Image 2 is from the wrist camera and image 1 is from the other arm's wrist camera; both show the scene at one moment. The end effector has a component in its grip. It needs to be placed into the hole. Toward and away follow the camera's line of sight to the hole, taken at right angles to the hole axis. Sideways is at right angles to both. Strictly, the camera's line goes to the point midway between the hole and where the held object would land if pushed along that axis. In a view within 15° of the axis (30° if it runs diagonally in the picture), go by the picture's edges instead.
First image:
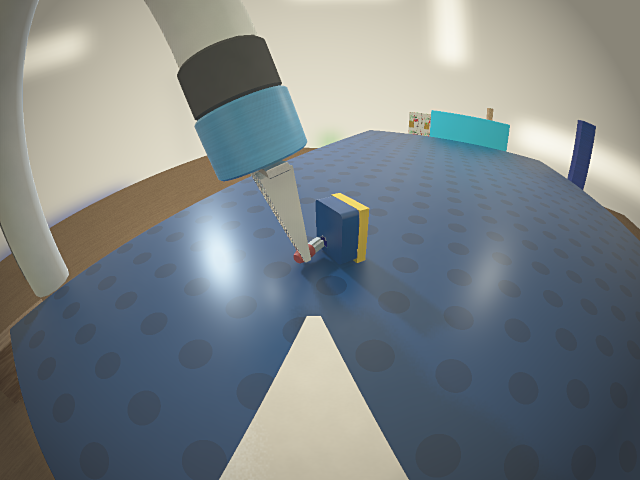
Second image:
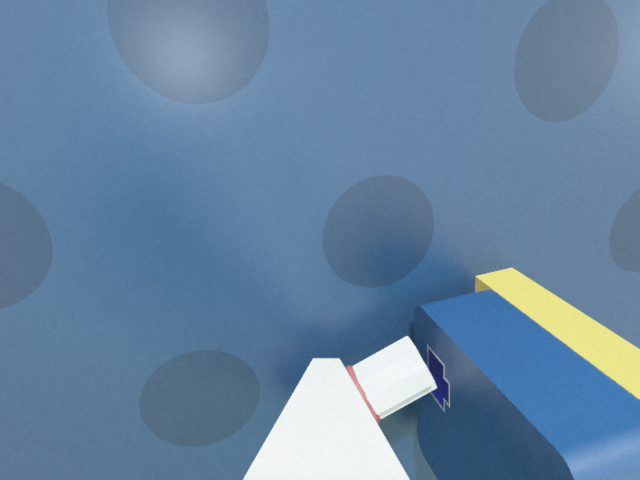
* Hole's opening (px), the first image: [323, 241]
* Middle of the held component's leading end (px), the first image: [319, 242]
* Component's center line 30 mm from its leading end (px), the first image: [300, 256]
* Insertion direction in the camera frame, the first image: [0.88, -0.28, 0.40]
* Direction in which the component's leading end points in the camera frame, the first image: [0.63, -0.48, 0.61]
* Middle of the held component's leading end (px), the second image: [422, 361]
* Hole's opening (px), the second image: [435, 378]
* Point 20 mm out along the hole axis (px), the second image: [354, 401]
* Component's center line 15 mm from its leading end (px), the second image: [365, 392]
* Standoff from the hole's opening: 2.5 mm
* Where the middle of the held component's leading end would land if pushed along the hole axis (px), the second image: [432, 358]
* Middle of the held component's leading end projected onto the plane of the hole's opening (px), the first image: [321, 241]

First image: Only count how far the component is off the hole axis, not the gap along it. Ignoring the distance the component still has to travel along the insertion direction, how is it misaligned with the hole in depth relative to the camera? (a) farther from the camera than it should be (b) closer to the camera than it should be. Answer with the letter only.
a

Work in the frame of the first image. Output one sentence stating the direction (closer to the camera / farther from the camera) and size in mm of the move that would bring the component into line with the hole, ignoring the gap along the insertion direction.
Move it 4.6 mm closer to the camera.

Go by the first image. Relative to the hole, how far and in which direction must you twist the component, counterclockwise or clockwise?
Twist it 6° clockwise.

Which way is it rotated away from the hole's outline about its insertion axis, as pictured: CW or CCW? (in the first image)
CCW

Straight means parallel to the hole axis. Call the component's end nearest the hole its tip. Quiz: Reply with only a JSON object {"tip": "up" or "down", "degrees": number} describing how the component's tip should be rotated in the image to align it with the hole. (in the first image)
{"tip": "down", "degrees": 16}

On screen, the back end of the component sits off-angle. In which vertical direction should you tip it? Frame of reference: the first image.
Up

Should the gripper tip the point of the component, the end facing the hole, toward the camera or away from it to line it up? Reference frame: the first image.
Toward the camera

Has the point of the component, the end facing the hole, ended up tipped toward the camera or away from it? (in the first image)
Away from it

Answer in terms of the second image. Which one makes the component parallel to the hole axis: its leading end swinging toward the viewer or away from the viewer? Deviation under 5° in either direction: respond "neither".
Away
